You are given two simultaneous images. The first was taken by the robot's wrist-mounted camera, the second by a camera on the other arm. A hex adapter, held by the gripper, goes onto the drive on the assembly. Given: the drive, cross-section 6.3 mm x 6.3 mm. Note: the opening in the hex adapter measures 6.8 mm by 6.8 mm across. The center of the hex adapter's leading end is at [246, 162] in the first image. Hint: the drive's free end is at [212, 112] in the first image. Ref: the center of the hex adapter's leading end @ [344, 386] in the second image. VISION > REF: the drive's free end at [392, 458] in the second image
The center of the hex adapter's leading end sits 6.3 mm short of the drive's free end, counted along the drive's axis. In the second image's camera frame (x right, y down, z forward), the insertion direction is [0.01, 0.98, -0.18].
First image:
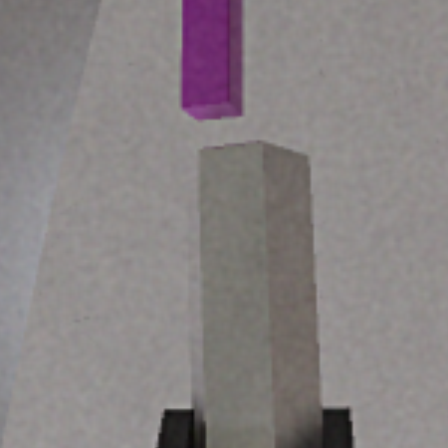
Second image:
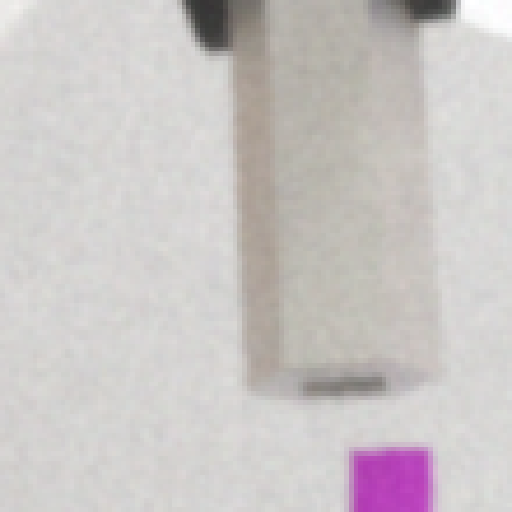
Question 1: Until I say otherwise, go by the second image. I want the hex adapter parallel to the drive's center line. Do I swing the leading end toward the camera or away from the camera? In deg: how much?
toward, 5.5°
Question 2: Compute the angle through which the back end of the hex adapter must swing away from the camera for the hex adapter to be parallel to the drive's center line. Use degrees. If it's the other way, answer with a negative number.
5.5
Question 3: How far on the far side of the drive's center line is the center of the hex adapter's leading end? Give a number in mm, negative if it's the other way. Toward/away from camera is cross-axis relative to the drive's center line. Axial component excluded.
1.8
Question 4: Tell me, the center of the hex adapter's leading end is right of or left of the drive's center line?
left
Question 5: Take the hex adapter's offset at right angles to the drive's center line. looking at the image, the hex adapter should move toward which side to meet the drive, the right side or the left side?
the right side
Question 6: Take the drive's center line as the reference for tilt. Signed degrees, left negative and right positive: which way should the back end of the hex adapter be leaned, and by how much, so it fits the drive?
+3.7°
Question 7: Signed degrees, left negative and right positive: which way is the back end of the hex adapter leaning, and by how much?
-3.7°
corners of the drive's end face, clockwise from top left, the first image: [179, 107], [229, 102], [245, 116], [197, 120]
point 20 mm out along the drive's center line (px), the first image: [213, 272]
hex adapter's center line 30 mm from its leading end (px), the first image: [255, 405]
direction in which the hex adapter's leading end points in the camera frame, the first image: [-0.04, -0.98, 0.18]
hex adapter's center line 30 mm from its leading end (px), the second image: [324, 33]
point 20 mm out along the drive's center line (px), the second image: [392, 216]
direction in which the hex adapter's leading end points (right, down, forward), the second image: [0.07, 0.99, -0.08]
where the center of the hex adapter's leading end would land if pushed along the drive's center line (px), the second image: [344, 464]
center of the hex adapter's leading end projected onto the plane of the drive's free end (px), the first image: [246, 112]
